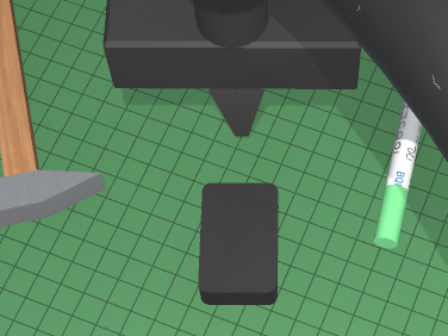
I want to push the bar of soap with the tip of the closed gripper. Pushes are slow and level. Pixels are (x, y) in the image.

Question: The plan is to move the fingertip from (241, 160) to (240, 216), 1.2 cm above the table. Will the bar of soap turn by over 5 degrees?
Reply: No.
